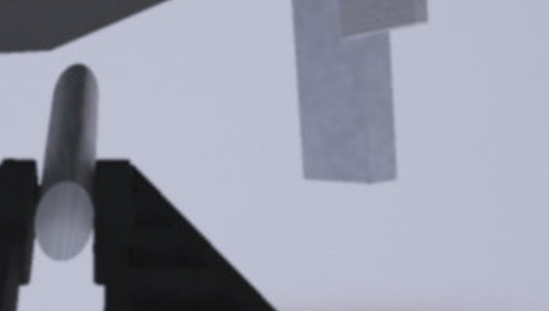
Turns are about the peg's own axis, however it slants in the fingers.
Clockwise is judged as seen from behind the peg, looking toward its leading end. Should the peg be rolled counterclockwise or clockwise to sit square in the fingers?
Counterclockwise

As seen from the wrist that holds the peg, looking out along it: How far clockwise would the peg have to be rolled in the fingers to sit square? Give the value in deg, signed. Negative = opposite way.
-8

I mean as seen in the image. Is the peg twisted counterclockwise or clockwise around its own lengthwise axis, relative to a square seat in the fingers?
Clockwise
